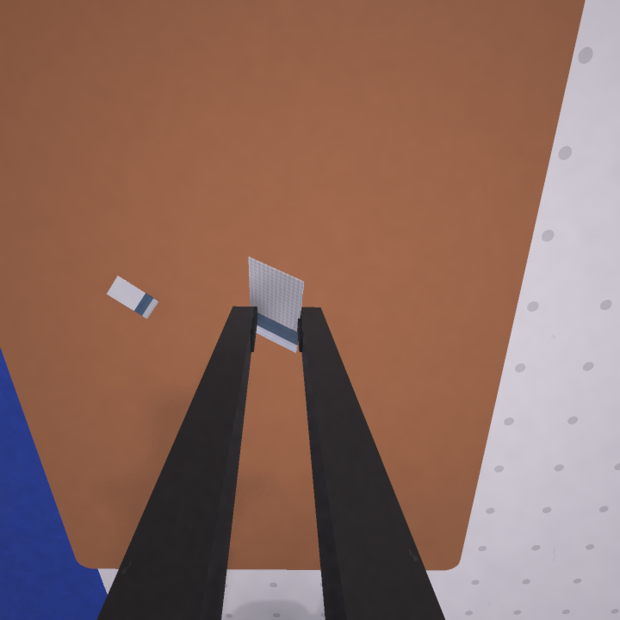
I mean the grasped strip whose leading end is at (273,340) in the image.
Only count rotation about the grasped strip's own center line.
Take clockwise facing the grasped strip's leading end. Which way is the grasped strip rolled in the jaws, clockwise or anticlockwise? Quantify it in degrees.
anticlockwise, 31°
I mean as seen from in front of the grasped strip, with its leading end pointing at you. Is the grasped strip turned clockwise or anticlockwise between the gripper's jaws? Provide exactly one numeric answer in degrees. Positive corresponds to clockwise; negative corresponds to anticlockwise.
-31
